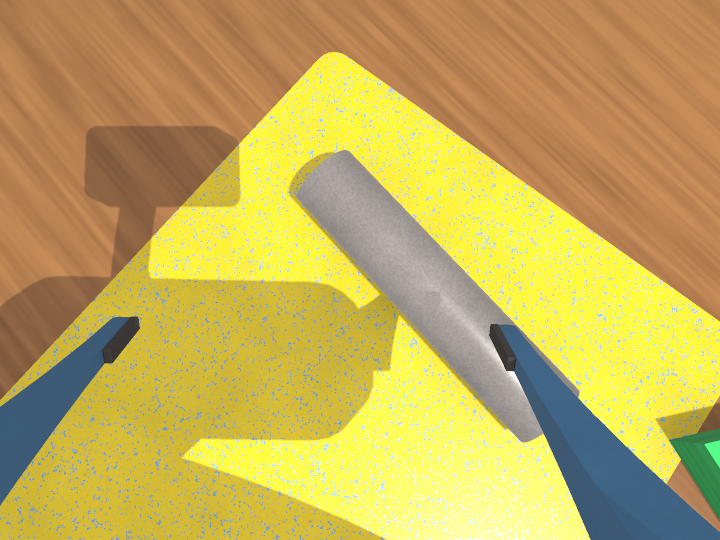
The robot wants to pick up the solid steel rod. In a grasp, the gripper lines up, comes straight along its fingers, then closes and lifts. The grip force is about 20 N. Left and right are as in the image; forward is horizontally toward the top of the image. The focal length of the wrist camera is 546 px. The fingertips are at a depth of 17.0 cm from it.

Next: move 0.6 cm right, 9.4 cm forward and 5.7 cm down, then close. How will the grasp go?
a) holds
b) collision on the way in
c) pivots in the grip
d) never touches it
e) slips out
d

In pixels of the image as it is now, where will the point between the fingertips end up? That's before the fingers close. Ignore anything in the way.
[339, 137]

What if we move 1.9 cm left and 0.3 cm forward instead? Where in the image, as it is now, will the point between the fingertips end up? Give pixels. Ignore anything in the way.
[256, 314]

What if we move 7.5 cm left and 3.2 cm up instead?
[12, 307]
